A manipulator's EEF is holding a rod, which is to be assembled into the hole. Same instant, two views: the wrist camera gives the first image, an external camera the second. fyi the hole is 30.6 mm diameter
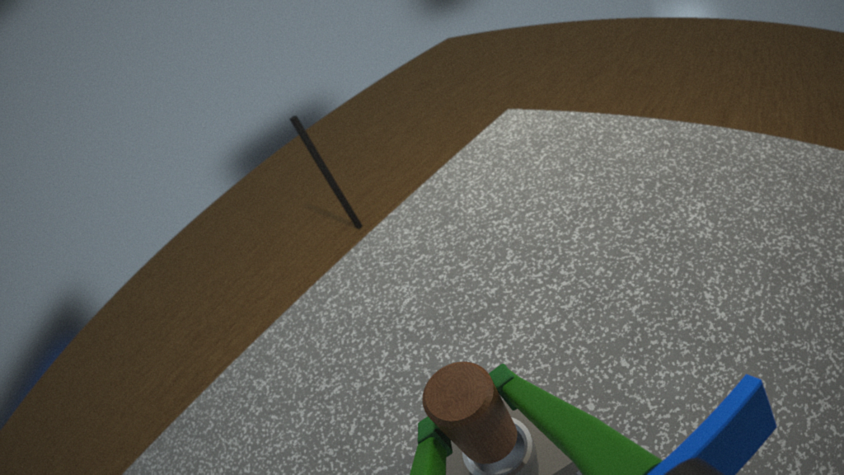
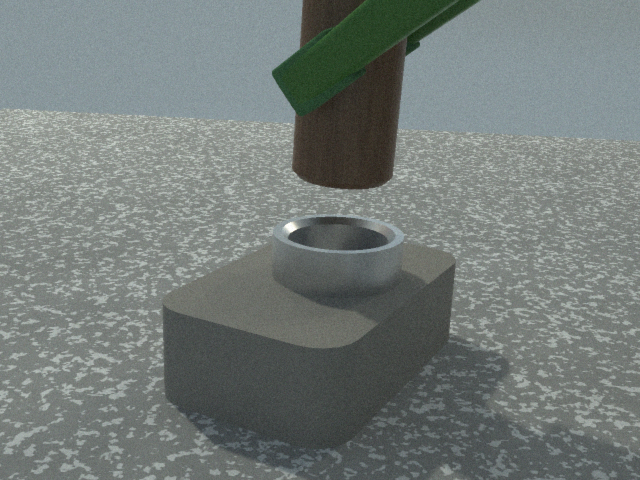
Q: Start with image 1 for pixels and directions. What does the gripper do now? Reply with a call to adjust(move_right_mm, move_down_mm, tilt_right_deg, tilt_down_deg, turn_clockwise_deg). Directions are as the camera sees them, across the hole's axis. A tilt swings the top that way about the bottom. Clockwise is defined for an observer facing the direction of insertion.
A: adjust(-0.1, -0.3, -1, -2, 0)
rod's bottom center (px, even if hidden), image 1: (489,438)
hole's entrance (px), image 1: (496,447)
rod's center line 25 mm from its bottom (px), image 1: (477,421)
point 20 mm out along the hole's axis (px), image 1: (487,435)
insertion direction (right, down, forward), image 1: [0.38, 0.73, 0.57]
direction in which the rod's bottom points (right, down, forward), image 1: [0.36, 0.71, 0.60]
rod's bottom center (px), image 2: (341,178)
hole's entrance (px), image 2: (338,232)
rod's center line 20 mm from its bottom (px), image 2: (347,110)
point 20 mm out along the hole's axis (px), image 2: (341,167)
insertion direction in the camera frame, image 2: [-0.04, 0.95, 0.30]
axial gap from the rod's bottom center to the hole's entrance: 17 mm
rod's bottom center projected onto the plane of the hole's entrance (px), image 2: (339,232)
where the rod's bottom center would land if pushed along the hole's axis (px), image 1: (496,448)
